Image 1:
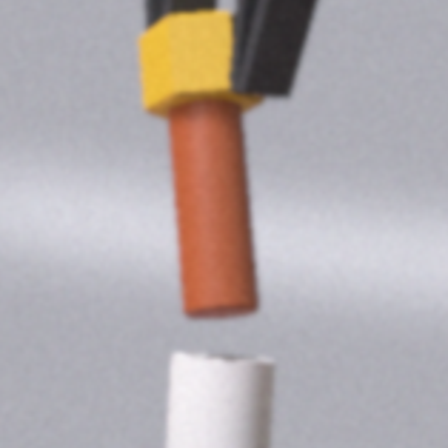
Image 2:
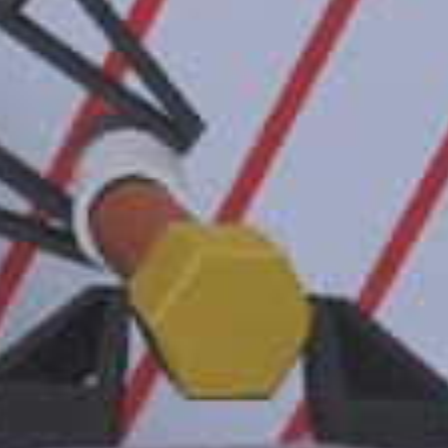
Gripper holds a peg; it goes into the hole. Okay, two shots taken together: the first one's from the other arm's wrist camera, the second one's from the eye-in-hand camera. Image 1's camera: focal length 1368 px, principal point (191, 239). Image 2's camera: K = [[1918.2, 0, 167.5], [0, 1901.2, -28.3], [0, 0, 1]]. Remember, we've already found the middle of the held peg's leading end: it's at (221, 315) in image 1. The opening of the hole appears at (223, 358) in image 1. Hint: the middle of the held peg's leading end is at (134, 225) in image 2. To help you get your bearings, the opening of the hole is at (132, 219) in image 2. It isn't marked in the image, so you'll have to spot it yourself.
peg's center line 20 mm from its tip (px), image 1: (207, 138)
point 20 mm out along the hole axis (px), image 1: (233, 176)
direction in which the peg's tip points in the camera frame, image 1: [0.08, 0.98, -0.18]
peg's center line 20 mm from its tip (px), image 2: (191, 282)
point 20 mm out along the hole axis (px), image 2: (141, 280)
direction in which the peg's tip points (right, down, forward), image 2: [-0.25, -0.11, 0.96]
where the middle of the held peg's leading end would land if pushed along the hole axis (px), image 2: (132, 212)
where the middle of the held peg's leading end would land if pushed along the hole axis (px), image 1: (219, 358)
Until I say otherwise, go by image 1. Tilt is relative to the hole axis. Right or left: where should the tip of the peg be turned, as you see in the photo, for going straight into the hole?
left
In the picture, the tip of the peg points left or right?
right
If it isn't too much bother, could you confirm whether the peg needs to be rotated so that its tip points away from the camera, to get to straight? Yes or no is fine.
Yes
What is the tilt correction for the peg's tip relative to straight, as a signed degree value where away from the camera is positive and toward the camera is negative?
+9°
